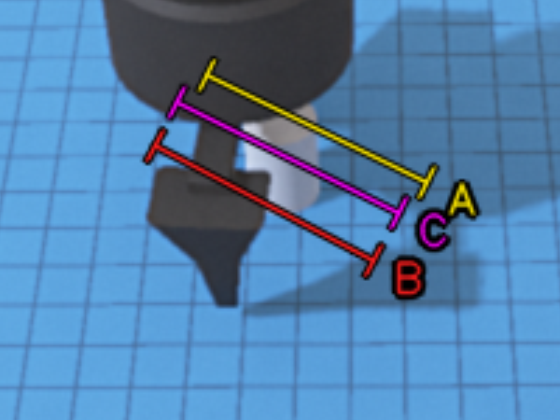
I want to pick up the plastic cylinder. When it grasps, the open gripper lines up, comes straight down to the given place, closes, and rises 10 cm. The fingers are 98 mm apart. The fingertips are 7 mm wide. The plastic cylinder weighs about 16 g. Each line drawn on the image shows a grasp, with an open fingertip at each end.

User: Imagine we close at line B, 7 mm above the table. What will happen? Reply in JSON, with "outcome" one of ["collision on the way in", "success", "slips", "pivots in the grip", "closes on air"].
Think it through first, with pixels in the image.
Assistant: Open fingertips: (155, 145) and (373, 260)
Way in: clear.
The fingers overlap it by 27 mm from their tips.
They meet a corner or a slope.
That's too steep for friction to hold.
Answer: {"outcome": "slips"}
